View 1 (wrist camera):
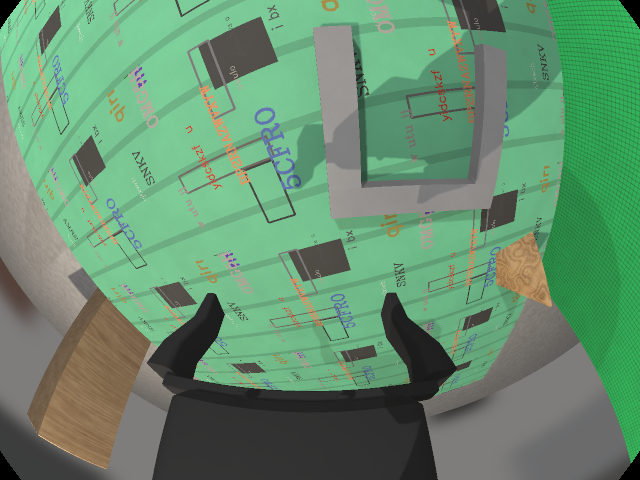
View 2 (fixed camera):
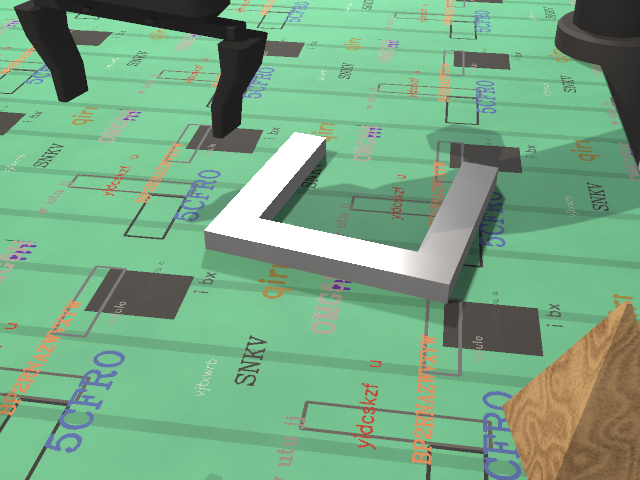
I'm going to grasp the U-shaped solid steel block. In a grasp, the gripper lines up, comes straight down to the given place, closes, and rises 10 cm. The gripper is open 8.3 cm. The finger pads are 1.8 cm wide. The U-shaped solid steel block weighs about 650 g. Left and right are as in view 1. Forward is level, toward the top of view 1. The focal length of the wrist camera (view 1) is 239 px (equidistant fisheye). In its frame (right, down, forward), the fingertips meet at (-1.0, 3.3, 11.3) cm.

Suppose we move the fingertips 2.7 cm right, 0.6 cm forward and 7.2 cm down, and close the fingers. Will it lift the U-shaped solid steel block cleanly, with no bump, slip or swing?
No.

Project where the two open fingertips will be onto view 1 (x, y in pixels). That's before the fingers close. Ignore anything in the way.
(285, 224) and (397, 222)
